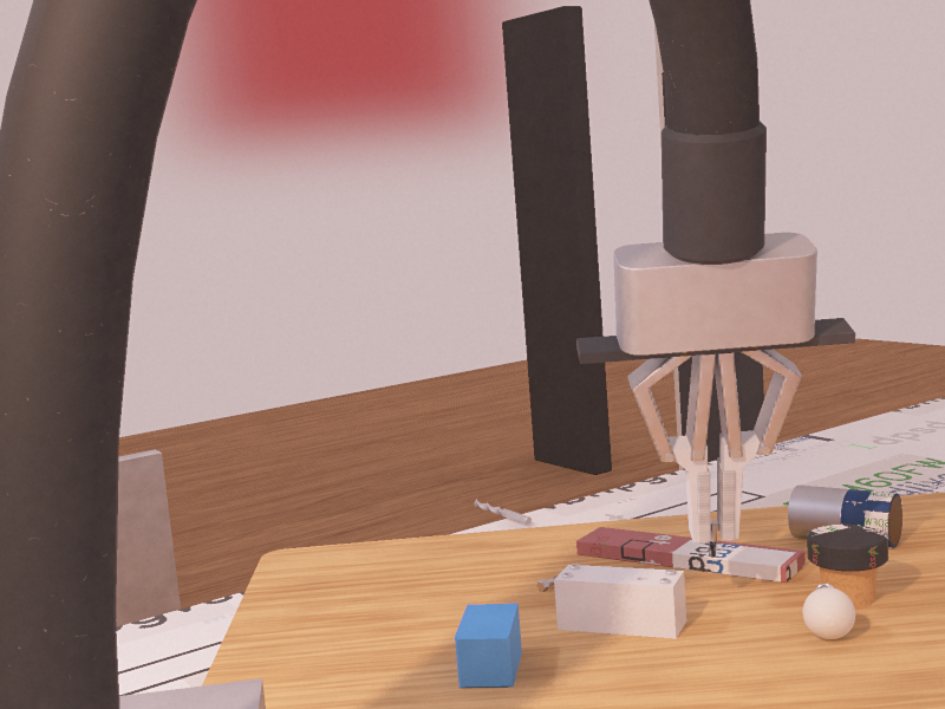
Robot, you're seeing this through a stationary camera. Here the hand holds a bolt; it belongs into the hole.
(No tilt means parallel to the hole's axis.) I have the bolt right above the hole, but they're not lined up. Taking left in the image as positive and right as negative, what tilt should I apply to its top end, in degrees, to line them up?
5°
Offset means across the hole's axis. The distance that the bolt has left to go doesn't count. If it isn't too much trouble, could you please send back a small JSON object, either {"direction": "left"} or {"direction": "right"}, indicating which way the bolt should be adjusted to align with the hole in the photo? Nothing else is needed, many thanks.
{"direction": "left"}
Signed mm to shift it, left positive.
37.1 mm
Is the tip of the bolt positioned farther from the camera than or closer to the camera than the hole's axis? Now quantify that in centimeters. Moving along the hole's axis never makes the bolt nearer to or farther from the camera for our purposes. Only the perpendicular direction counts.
2.50 cm farther
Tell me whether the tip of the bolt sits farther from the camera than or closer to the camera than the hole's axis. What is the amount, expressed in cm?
2.50 cm farther
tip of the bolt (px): (712, 556)
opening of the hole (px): (642, 578)
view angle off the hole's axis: 70°
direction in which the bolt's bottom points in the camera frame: [-0.01, 0.98, 0.20]
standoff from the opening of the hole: 0.24 cm
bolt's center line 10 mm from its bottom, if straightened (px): (711, 538)
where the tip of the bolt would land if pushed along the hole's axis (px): (712, 560)
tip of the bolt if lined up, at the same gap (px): (642, 574)
